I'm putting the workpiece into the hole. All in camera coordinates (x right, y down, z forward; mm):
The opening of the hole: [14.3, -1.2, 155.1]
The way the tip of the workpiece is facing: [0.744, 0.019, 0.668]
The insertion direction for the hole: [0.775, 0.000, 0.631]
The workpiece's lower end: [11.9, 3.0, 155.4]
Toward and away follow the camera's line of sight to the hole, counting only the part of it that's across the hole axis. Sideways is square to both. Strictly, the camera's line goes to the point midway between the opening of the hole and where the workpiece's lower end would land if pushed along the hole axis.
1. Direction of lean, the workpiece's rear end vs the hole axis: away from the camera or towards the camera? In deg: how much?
towards, 2.8 degrees
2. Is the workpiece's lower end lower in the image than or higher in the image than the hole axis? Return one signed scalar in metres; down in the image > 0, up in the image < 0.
0.0042
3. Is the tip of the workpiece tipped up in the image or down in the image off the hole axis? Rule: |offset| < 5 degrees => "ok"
ok
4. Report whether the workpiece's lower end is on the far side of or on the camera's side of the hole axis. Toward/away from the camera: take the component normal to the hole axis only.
far side
